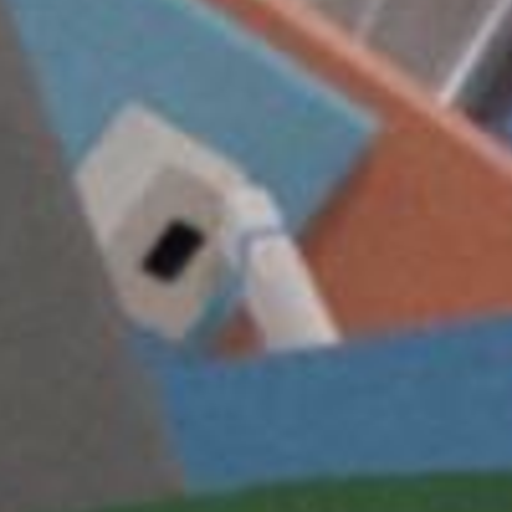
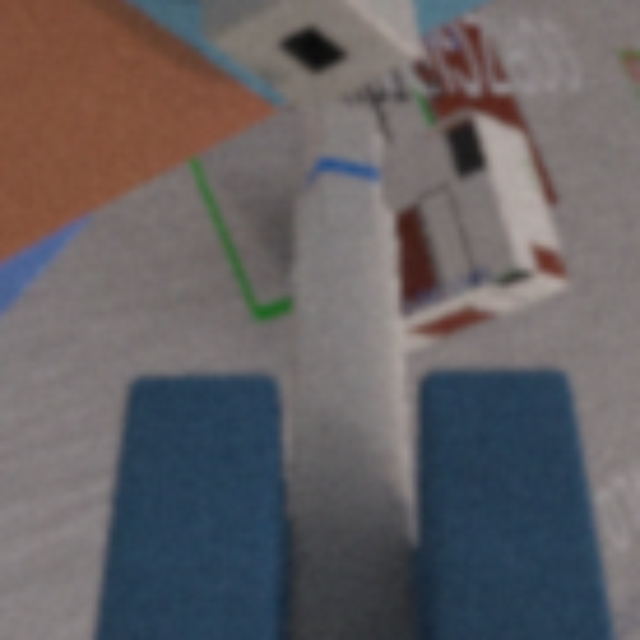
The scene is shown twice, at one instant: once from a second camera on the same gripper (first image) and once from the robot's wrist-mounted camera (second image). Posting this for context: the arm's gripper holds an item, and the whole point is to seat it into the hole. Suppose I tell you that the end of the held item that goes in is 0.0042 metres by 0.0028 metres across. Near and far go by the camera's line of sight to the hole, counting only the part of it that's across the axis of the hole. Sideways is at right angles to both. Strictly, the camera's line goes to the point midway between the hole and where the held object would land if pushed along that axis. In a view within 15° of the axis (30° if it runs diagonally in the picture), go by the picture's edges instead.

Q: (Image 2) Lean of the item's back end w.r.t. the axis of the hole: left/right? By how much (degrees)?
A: 3° left
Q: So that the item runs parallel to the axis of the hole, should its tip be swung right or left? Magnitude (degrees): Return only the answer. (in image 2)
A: 3° left
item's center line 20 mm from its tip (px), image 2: (347, 361)
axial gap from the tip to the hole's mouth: 2 mm
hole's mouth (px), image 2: (313, 50)
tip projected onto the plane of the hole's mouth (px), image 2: (339, 94)
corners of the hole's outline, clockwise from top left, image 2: (273, 43), (311, 23), (352, 56), (315, 76)
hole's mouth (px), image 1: (172, 251)
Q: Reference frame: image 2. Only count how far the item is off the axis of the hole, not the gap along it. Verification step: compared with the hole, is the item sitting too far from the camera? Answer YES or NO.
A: YES
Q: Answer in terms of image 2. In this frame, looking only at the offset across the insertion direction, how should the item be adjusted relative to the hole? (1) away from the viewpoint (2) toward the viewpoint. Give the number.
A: 2
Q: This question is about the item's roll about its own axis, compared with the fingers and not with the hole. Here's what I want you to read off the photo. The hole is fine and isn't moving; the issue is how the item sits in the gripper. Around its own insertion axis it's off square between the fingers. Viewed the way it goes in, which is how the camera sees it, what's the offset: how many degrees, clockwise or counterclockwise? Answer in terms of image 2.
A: 19 degrees clockwise
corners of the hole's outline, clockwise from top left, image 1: (174, 214), (210, 235), (171, 288), (135, 268)
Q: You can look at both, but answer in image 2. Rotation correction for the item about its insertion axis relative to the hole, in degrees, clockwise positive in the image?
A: +35
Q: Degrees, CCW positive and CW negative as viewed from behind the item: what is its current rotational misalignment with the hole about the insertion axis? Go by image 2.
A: 35°
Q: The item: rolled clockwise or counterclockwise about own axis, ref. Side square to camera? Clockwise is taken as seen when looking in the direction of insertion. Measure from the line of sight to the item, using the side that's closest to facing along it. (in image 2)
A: clockwise
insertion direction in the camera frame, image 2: [-0.06, -0.92, 0.39]
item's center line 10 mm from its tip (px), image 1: (281, 298)
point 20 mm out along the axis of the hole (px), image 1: (269, 405)
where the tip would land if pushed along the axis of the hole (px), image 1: (233, 203)
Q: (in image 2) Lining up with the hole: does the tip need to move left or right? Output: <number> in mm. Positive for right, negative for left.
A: -1
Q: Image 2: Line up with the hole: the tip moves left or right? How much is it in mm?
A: 1 mm left
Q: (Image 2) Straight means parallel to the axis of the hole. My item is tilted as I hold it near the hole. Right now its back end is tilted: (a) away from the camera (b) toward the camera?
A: b
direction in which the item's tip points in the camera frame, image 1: [-0.26, -0.64, 0.72]
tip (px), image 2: (342, 116)
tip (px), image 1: (242, 215)
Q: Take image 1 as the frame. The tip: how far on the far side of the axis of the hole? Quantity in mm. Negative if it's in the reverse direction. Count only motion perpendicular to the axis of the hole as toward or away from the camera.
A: 0
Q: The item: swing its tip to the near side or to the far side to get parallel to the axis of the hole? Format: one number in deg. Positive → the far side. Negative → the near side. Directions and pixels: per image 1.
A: 2
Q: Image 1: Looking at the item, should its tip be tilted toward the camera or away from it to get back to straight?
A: away
